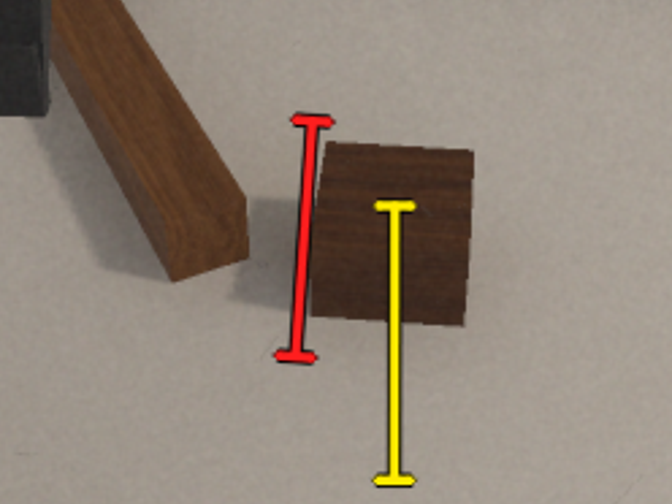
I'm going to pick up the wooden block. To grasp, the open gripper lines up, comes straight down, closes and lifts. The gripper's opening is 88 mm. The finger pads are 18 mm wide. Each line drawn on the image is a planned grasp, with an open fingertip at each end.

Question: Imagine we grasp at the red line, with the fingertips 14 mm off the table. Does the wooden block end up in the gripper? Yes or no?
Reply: Yes
